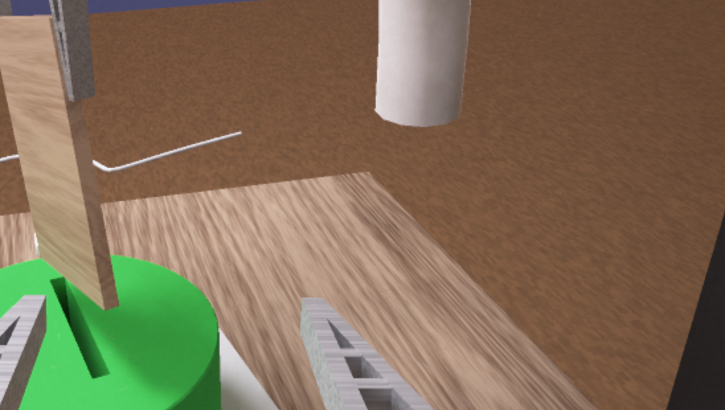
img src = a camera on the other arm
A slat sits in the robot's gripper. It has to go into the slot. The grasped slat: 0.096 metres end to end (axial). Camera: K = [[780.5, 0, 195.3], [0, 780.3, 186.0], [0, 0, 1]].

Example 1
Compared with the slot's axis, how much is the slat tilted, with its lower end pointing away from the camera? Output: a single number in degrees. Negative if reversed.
-10.3
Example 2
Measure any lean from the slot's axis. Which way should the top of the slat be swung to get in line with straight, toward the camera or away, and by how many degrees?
Toward the camera, 10.3°
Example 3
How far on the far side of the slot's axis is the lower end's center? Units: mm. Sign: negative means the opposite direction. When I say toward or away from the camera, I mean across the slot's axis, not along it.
0.4
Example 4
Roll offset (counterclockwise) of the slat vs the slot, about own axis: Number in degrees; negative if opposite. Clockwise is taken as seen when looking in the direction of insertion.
8.4
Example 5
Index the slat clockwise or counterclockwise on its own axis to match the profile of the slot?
Clockwise
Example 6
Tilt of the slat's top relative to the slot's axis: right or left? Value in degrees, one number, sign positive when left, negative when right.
4.1
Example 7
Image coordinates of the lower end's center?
(76, 279)
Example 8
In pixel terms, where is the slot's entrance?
(77, 322)
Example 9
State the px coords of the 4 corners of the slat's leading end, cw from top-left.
(40, 257), (53, 253), (119, 305), (104, 311)
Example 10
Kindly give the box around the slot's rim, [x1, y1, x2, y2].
[49, 276, 110, 379]
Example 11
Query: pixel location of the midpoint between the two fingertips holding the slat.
(44, 89)
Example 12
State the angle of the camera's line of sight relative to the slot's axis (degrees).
55.1
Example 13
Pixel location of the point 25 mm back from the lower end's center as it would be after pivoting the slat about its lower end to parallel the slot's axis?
(69, 220)
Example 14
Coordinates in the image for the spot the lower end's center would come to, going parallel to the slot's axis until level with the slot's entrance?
(81, 321)
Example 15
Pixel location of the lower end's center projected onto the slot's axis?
(71, 280)
